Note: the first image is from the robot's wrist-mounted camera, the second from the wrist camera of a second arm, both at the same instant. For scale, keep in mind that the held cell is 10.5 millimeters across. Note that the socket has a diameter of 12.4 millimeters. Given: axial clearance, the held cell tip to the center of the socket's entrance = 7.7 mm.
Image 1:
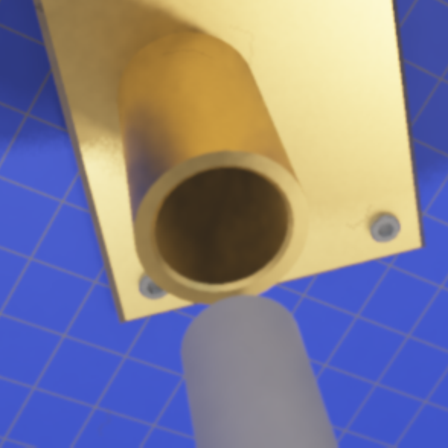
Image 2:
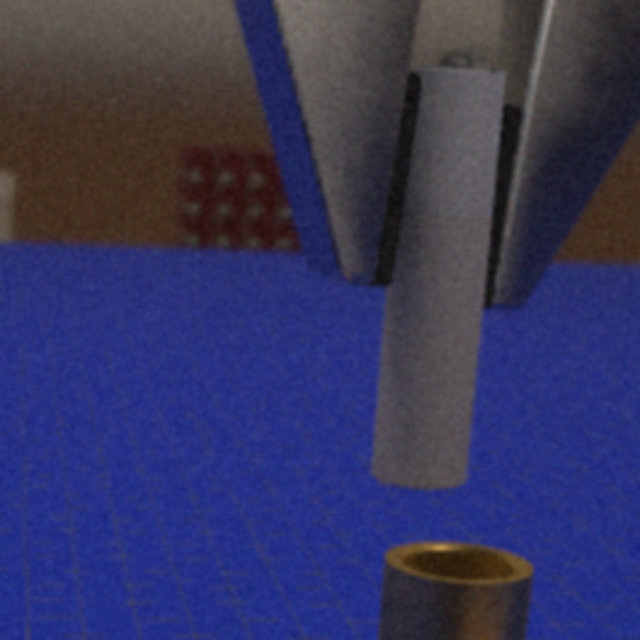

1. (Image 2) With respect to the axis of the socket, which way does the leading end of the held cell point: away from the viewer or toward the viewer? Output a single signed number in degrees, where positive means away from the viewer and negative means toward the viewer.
0

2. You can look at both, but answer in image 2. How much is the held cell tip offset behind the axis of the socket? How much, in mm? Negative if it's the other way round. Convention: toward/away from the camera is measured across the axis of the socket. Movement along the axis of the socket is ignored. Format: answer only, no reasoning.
4.7

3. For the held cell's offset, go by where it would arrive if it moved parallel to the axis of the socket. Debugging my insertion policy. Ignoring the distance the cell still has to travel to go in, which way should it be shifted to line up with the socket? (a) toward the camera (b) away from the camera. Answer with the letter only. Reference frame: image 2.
a
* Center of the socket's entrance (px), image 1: (223, 229)
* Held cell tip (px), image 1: (240, 343)
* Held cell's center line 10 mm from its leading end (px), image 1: (258, 417)
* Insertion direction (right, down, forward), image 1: [-0.23, -0.38, 0.89]
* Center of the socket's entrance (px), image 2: (458, 561)
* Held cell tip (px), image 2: (418, 479)
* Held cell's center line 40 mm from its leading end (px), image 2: (451, 107)
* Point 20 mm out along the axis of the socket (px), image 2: (476, 381)
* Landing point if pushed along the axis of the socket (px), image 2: (412, 546)
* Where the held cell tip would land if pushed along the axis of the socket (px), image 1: (228, 294)
